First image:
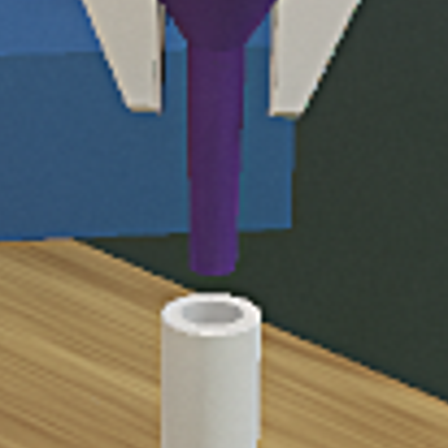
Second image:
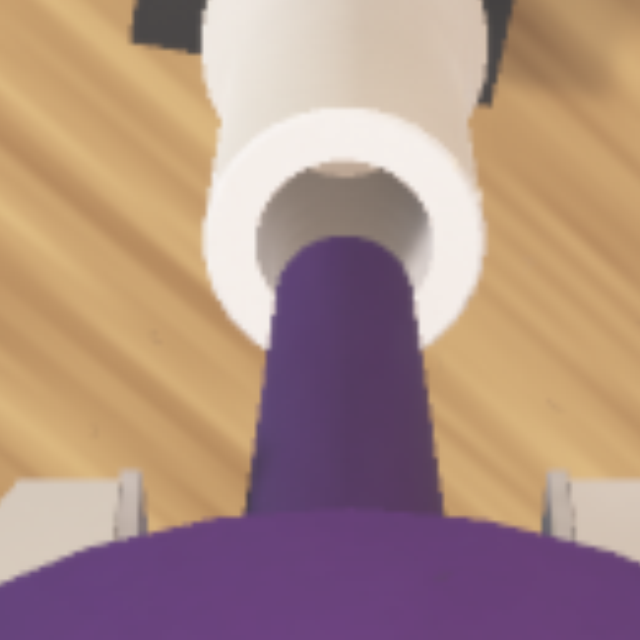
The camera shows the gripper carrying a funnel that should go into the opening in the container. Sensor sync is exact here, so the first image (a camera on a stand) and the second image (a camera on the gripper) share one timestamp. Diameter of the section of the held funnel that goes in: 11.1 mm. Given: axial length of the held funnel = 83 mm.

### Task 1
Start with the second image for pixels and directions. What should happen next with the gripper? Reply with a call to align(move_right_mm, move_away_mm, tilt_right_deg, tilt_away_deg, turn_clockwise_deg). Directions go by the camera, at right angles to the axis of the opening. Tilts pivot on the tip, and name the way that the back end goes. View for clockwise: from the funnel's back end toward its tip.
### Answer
align(0.0, 0.0, 0, 0, 0)
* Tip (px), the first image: (212, 266)
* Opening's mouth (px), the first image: (211, 313)
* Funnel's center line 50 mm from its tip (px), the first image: (217, 18)
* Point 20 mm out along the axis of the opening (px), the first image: (213, 217)
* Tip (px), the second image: (344, 300)
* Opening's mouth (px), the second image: (344, 245)
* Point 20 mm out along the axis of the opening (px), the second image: (344, 364)
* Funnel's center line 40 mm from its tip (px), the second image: (344, 617)
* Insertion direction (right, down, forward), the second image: [0.00, -0.43, 0.90]
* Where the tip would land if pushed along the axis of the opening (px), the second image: (344, 245)
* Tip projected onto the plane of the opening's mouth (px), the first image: (211, 313)
